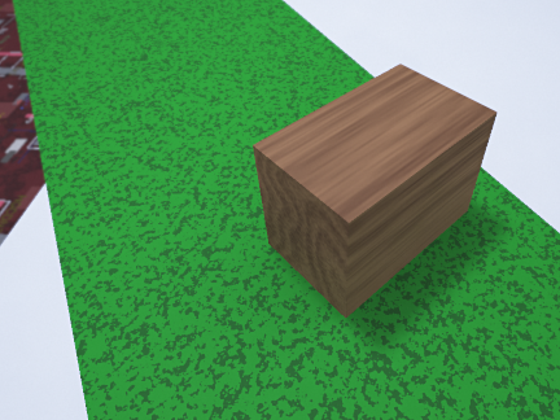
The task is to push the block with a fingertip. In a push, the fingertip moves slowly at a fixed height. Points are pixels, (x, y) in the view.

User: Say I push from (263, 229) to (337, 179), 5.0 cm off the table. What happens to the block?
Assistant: It slides along with almost no turn.
